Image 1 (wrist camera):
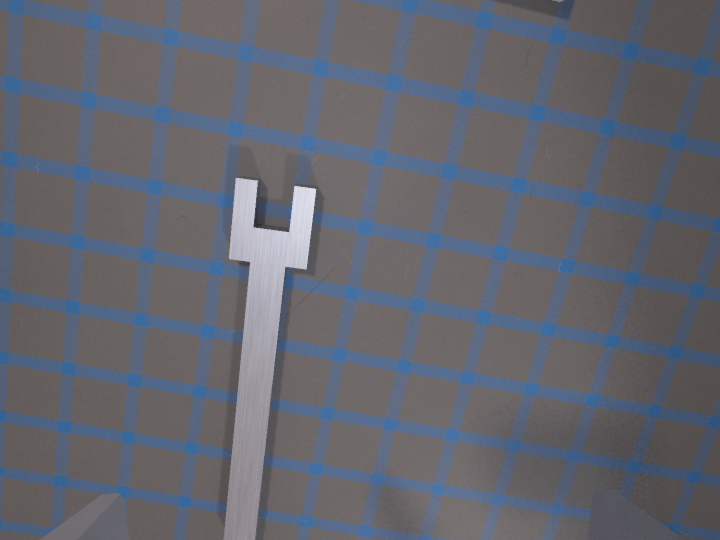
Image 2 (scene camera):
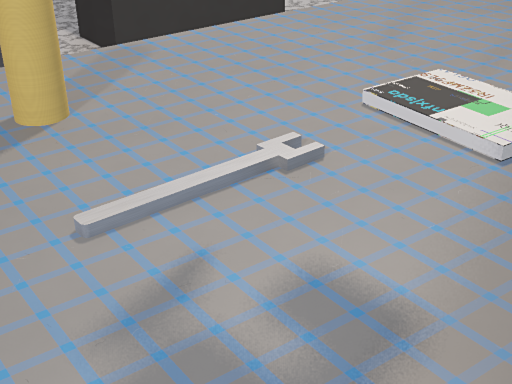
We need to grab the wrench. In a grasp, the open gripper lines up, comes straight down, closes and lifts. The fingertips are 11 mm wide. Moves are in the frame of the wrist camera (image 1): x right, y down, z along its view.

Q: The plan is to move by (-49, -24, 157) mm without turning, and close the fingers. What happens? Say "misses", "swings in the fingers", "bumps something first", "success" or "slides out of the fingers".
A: success

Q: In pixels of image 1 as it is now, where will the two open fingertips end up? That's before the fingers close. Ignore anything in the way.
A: (154, 317) and (342, 316)

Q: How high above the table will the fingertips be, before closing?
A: 2 mm
